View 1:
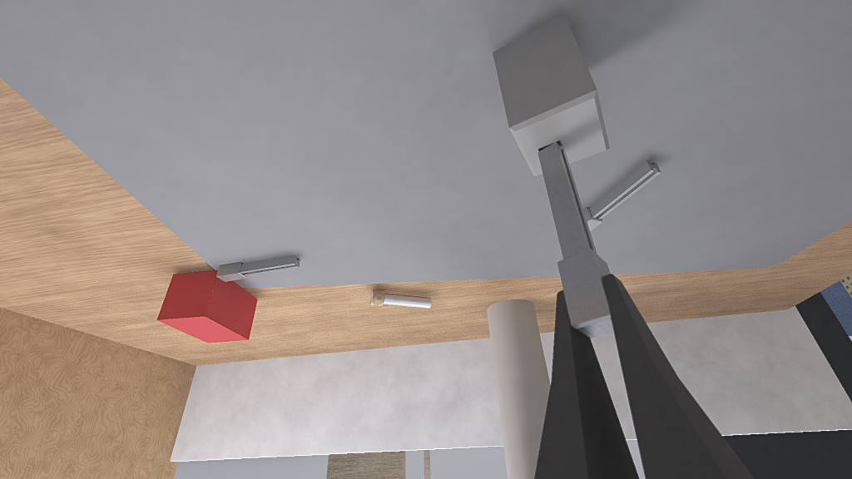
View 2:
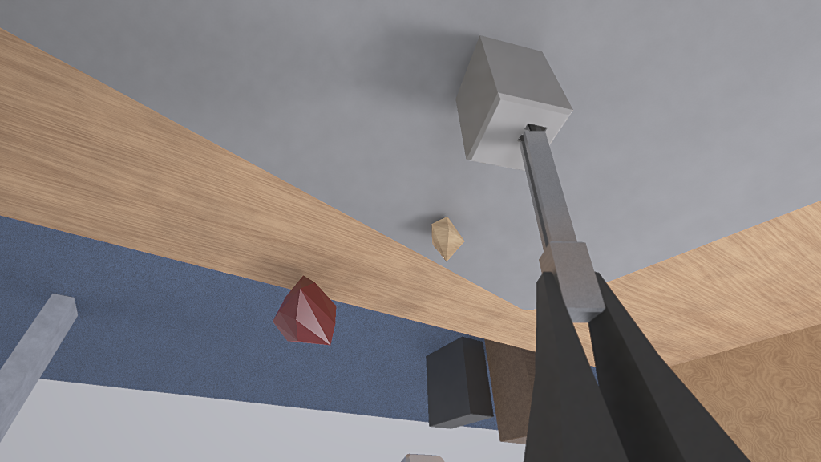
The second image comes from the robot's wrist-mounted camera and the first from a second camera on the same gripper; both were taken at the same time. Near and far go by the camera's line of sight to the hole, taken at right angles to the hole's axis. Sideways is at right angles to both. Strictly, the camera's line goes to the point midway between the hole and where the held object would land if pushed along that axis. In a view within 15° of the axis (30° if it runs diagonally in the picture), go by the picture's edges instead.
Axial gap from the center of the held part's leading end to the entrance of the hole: 2 mm
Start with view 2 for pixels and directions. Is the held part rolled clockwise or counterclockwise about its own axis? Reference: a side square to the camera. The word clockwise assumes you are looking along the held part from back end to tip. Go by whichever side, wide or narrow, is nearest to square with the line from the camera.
Clockwise
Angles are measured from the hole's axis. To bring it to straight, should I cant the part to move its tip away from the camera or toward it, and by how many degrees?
Tip away from the camera, 4°
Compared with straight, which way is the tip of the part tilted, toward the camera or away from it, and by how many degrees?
Toward the camera, 4°
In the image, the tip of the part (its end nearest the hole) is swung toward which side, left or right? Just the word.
right
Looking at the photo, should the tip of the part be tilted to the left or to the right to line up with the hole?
To the left.
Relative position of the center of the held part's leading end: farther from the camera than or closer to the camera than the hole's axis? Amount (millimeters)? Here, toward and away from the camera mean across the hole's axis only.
1 mm farther
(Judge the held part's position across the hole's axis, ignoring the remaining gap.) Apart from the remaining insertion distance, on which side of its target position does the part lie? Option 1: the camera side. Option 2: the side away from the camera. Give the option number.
2
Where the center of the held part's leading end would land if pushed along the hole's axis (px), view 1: (550, 150)
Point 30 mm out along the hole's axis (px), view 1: (566, 202)
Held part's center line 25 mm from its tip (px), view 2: (542, 178)
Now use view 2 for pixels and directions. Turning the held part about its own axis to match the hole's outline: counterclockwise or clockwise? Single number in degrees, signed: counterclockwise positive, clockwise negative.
-14
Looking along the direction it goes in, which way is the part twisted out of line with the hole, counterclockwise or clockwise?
It's twisted 14° counterclockwise out of line.
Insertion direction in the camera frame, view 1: [-0.03, -0.85, 0.52]
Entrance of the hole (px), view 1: (551, 151)
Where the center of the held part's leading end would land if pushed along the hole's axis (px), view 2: (531, 136)
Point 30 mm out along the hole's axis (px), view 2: (548, 177)
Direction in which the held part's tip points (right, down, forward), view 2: [0.01, -0.84, 0.54]
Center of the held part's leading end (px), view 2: (532, 138)
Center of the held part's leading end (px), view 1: (551, 152)
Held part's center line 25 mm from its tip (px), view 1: (562, 191)
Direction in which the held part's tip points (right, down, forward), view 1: [0.02, -0.80, 0.59]
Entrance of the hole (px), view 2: (532, 134)
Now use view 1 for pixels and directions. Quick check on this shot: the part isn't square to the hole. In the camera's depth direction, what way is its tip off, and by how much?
Away from the camera, 6°
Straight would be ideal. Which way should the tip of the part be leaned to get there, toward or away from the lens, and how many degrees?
Toward the lens, 6°
